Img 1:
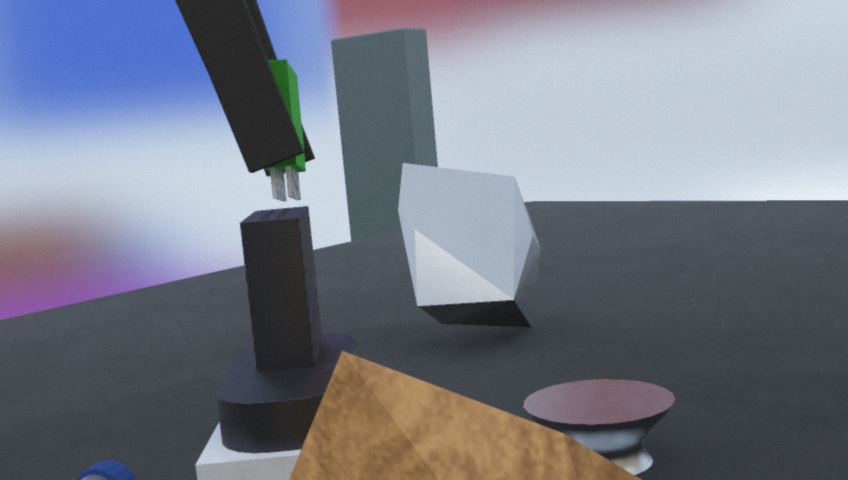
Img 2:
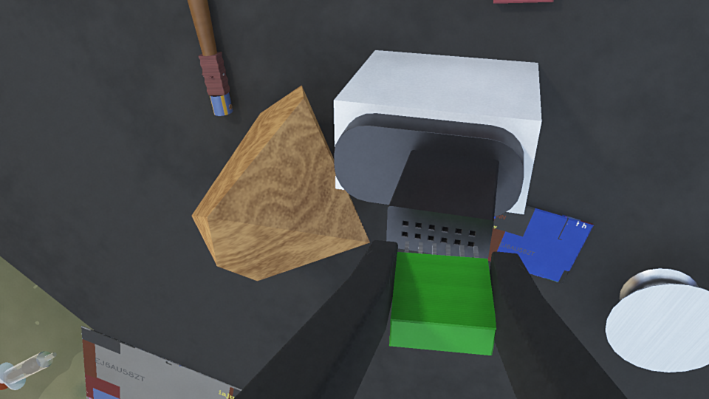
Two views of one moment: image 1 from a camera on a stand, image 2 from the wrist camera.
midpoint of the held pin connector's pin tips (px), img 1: (287, 199)
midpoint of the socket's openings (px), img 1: (275, 214)
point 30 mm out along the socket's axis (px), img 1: (261, 85)
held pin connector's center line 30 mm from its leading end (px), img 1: (275, 72)
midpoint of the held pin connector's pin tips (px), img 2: (440, 250)
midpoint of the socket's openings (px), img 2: (437, 234)
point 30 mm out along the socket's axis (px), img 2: (419, 311)
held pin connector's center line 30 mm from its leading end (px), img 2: (441, 334)
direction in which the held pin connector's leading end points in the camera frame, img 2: [0.12, -0.52, 0.85]
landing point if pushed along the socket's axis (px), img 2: (442, 243)
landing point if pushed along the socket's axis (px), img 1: (288, 212)

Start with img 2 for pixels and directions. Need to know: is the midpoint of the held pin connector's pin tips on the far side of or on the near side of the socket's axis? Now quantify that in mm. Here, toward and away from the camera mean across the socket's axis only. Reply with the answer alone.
far side, 3 mm

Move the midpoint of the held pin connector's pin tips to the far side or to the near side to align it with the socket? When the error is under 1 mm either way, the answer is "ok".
near side

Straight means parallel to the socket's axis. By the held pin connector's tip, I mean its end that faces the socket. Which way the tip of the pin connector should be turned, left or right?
It should be turned to the right.

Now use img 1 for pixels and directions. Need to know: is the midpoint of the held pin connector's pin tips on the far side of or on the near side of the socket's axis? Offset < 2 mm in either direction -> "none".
none

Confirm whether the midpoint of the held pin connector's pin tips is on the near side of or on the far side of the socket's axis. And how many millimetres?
far side, 1 mm
